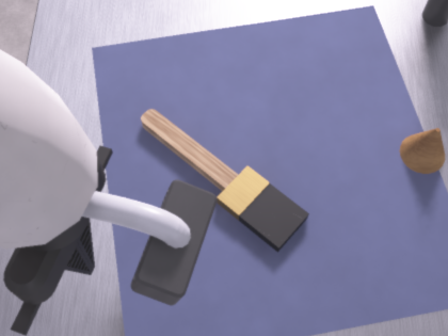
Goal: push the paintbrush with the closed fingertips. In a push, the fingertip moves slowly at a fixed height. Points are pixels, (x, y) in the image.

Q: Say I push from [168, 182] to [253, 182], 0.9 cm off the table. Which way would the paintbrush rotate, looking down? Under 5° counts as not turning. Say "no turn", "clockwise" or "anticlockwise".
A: no turn

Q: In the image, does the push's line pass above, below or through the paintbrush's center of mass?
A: Through it

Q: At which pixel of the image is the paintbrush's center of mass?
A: [229, 182]
